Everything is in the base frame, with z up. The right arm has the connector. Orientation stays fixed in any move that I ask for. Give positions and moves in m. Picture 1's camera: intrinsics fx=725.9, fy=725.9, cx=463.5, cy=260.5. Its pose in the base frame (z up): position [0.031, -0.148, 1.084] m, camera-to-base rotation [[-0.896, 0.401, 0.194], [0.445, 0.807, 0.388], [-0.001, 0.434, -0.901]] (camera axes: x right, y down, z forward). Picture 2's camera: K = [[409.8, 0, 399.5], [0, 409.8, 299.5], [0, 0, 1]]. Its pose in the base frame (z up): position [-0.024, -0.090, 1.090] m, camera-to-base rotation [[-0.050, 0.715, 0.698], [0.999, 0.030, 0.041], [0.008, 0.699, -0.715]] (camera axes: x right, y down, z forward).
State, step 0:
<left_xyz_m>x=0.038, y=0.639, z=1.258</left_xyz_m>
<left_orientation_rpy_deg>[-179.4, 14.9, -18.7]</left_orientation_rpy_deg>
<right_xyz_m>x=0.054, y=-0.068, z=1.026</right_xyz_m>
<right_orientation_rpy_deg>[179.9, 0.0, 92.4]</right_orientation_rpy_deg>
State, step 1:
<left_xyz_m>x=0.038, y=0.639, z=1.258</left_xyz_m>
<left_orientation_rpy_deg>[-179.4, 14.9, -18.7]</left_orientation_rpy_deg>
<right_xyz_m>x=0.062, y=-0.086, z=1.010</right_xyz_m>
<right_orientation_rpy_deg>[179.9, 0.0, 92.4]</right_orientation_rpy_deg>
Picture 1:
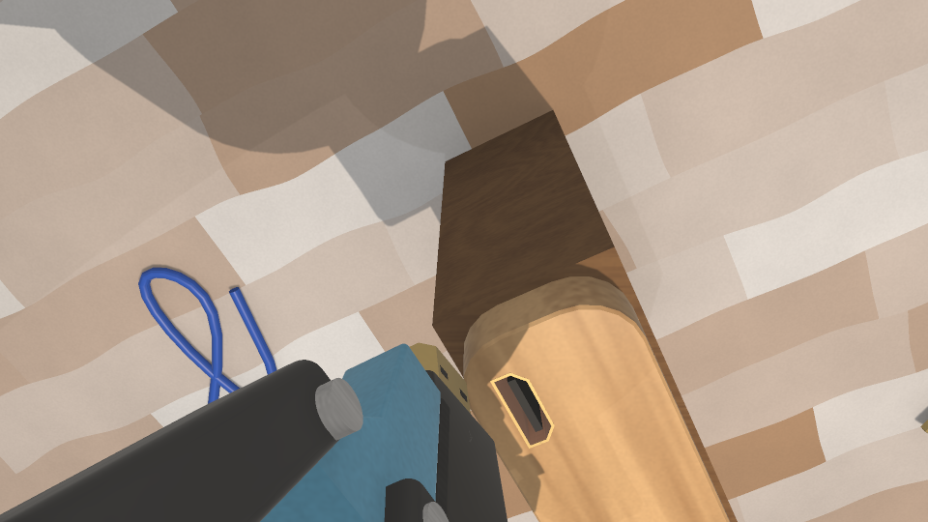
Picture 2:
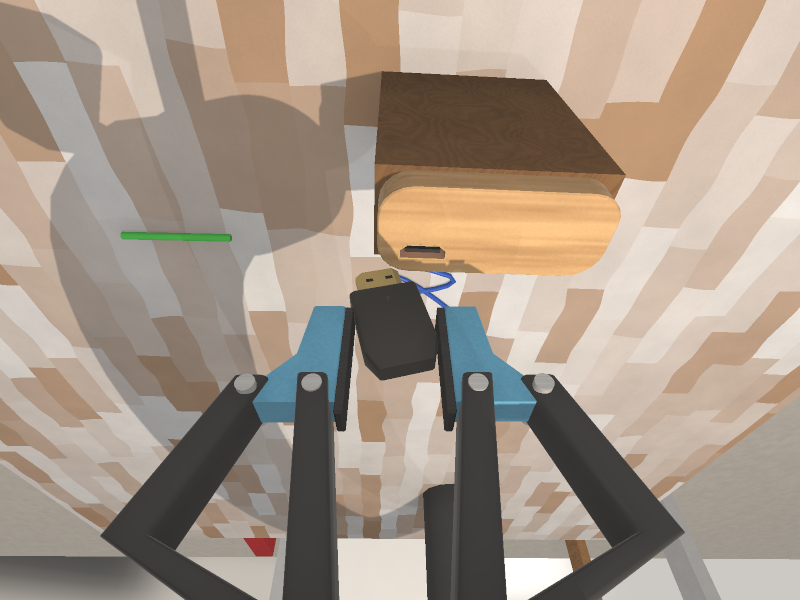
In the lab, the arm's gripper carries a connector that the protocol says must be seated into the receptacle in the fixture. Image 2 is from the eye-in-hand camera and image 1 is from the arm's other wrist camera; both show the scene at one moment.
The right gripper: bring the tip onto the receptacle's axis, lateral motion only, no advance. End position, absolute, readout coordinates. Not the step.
x=0.053, y=-0.072, z=1.010
